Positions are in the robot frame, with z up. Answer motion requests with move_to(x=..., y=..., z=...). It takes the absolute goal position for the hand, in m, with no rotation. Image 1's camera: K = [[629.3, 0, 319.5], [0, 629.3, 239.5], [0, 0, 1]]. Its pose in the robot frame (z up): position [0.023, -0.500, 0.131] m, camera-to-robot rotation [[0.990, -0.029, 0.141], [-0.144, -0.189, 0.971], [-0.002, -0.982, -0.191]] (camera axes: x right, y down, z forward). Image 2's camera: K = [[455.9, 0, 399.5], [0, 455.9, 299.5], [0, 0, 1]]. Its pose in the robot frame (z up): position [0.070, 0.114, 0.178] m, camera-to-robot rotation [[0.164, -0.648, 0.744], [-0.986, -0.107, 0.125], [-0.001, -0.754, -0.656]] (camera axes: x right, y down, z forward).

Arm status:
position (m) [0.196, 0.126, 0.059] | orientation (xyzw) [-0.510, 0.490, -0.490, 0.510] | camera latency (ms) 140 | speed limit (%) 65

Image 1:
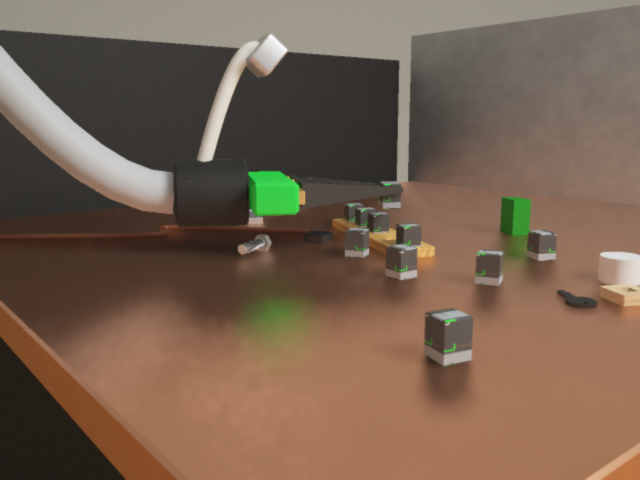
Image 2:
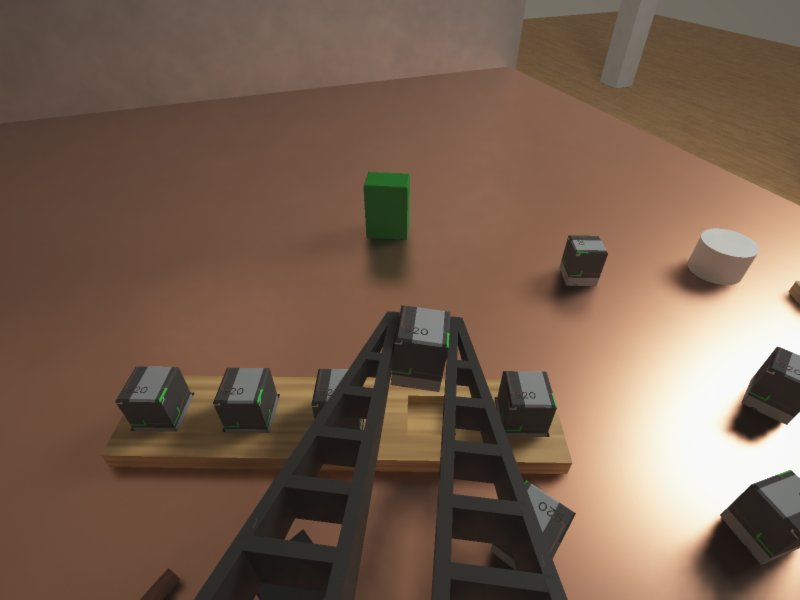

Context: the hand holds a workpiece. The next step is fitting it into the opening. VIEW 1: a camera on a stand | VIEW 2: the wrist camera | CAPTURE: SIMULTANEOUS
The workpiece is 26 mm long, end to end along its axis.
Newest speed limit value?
65%
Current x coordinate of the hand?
0.196
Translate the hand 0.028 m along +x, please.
move_to(x=0.224, y=0.126, z=0.059)
